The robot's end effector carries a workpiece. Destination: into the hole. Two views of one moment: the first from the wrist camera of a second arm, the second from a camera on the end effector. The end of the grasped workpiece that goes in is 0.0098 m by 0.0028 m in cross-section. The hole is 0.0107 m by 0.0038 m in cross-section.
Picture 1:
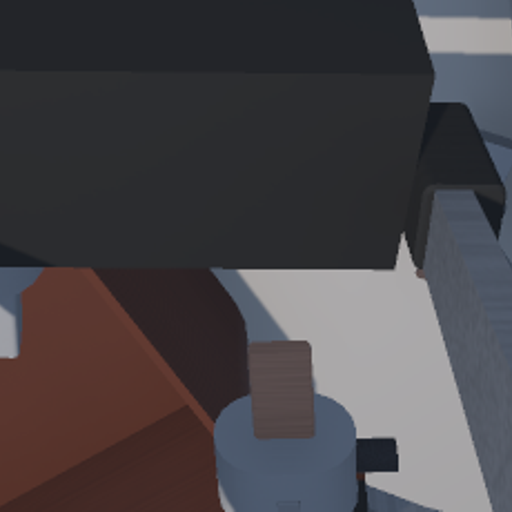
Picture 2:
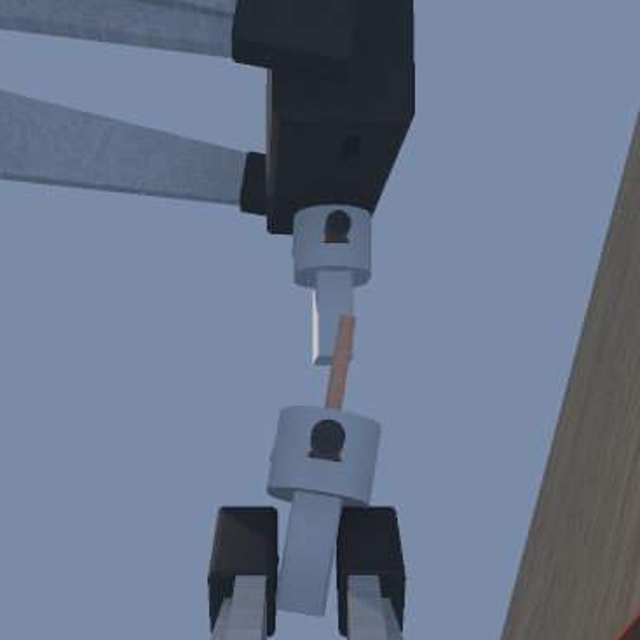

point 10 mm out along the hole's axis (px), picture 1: (276, 242)
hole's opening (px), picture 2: (351, 147)
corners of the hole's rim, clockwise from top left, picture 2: (343, 135), (365, 136), (359, 158), (338, 158)
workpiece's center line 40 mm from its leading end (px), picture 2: (308, 555)
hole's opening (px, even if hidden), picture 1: (281, 193)
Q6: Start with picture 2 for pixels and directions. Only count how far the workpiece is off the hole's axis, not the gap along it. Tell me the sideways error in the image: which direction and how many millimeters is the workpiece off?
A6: Left, 1.2 mm
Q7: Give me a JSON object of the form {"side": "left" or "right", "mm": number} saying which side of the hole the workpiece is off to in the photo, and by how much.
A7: {"side": "left", "mm": 1.2}
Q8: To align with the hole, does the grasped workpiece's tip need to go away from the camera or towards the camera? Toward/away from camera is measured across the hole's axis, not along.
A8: away
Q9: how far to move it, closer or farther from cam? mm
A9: farther, 2.3 mm
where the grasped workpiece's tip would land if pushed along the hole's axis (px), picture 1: (298, 201)
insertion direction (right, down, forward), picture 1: [0.02, -0.81, -0.59]
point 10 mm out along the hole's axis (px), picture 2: (352, 202)
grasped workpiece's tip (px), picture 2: (346, 323)
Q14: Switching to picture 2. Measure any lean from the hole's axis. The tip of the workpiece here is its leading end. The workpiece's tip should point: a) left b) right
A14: a
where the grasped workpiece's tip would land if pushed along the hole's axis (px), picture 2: (345, 142)
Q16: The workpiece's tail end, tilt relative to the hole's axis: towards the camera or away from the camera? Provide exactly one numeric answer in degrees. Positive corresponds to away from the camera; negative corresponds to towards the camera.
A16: -8
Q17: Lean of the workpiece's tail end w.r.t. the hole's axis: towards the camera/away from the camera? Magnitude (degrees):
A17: towards, 8 deg
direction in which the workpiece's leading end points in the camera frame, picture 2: [0.16, -0.96, 0.21]
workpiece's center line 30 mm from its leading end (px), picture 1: (287, 486)
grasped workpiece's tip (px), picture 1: (279, 347)
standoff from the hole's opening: 32.0 mm
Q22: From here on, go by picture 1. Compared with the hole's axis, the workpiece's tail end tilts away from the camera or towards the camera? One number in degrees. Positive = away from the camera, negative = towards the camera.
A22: -9
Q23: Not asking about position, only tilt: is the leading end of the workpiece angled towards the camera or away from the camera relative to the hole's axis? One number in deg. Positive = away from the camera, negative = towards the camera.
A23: 9
